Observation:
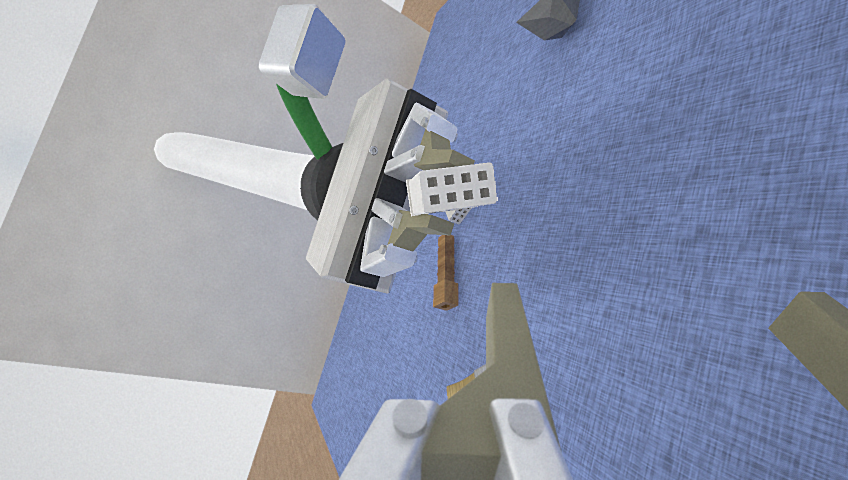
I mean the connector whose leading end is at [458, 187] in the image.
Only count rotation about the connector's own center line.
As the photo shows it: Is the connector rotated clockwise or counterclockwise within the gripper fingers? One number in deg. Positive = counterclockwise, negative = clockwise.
+27

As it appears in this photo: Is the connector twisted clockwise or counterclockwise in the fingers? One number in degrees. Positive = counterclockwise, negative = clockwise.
+27

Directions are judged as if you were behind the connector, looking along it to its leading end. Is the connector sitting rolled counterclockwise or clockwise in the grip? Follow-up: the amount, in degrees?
clockwise, 27 degrees
